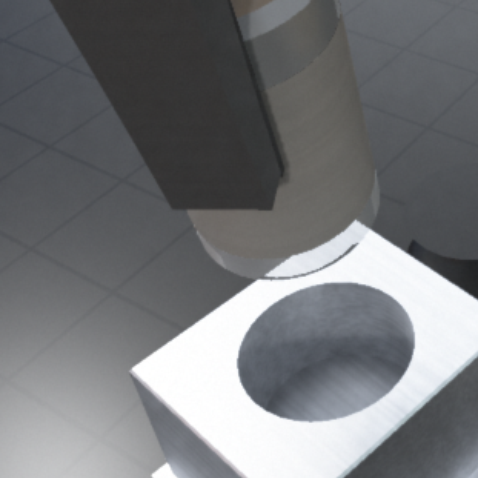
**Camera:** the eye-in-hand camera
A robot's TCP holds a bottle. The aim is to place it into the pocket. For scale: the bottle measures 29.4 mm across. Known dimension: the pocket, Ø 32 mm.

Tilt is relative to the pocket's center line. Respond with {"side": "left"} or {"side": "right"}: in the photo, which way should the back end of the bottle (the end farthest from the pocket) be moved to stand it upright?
{"side": "right"}
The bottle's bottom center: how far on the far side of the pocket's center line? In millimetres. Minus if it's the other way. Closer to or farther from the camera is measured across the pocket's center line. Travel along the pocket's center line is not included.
3
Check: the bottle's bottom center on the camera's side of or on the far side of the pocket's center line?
far side
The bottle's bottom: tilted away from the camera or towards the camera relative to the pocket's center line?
away
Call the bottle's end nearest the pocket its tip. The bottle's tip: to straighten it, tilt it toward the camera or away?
Toward, by 9°.
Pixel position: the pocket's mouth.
[326, 347]
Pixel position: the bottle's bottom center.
[291, 211]
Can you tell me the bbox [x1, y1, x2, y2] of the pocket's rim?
[236, 281, 414, 422]
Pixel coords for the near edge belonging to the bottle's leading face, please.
[306, 272]
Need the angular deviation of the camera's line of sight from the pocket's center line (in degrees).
41°
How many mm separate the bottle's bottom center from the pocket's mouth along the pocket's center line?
31 mm
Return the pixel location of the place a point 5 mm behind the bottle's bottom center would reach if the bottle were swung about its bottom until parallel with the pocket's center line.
[286, 189]
